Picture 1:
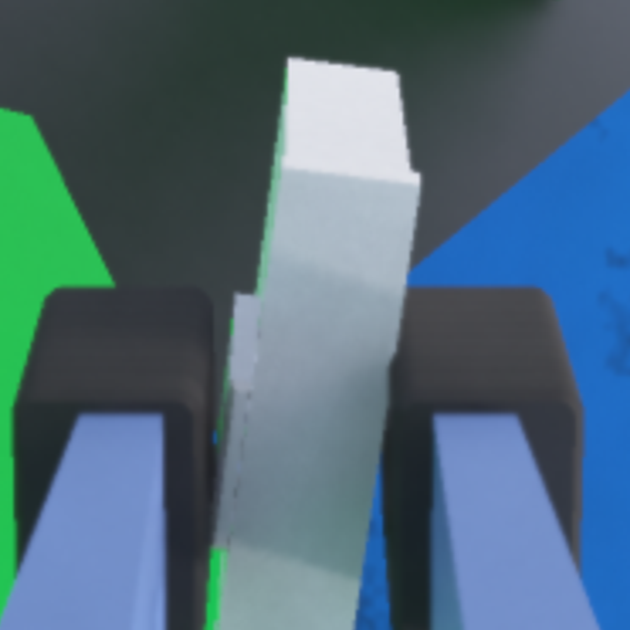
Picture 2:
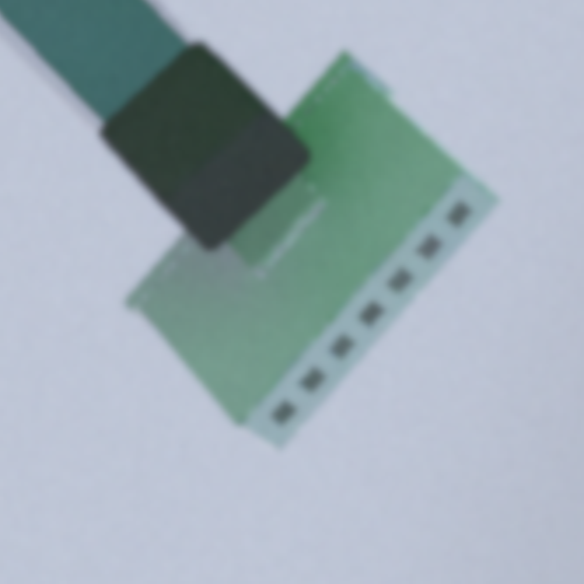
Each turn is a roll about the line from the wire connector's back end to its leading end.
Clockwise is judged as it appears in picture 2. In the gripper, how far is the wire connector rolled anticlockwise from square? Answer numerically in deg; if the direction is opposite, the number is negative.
8
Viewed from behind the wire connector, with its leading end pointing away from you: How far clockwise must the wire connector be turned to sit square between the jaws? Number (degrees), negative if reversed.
-8
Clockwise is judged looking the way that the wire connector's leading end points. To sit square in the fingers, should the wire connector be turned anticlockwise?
yes
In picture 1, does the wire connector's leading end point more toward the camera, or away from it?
away
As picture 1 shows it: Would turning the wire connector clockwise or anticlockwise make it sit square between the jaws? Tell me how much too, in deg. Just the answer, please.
8° anticlockwise
